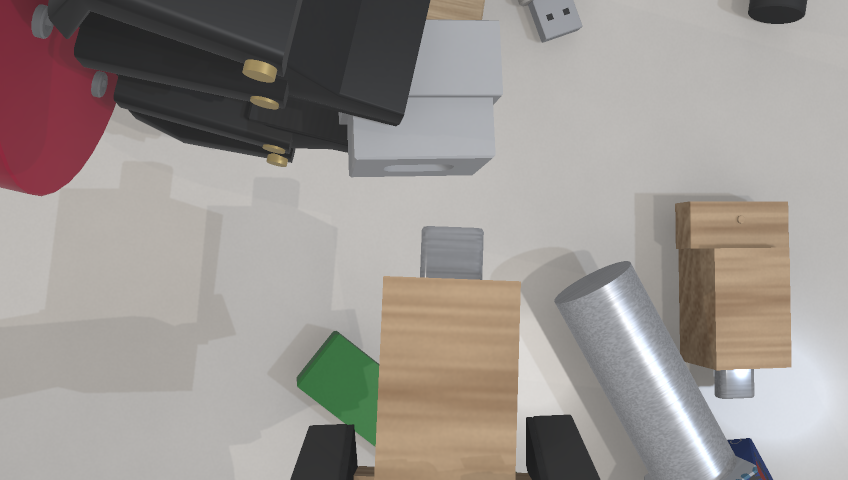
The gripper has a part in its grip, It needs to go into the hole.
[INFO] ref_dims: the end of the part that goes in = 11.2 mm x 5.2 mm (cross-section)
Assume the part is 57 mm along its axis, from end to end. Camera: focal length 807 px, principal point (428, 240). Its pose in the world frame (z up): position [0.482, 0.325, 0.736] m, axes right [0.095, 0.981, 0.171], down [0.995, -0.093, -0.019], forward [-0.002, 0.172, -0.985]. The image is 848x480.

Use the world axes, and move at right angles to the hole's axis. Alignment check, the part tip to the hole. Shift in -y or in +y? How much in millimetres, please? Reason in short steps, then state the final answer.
Move right ≈ -5.7 mm, along [0.05, 0.98, 0.18]
Move away from the camera ≈ 0.2 mm, along [0.08, 0.18, -0.98]
y: -5.7 × 0.98 + 0.2 × 0.18 = -5.6 mm
So: -y, 5.6 mm

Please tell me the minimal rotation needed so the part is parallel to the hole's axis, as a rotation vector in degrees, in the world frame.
[0, 0, 5]

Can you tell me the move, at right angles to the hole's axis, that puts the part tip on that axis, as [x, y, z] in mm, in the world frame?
[-0.3, -5.6, -1.3]

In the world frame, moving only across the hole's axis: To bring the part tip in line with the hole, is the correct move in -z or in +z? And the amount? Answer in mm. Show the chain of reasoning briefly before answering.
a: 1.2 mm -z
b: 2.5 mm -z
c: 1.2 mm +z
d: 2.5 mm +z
Move right ≈ -5.7 mm, along [0.05, 0.98, 0.18]
Move away from the camera ≈ 0.2 mm, along [0.08, 0.18, -0.98]
z: -5.7 × 0.18 + 0.2 × -0.98 = -1.2 mm
So: a

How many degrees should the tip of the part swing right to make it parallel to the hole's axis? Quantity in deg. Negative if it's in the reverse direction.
-5

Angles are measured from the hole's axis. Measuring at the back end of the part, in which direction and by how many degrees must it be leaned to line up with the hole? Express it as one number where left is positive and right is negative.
-5°

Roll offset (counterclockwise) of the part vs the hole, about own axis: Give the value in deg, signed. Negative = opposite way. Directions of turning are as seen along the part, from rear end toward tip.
9

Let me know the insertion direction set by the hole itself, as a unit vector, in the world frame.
[-1.00, 0.07, -0.07]
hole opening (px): (418, 168)
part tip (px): (452, 228)
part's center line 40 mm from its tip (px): (444, 454)
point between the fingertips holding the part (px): (441, 445)
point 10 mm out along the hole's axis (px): (420, 222)
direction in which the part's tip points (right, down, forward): [0.04, -0.99, 0.10]
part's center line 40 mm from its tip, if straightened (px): (462, 453)
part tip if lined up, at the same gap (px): (421, 229)
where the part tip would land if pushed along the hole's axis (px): (450, 166)
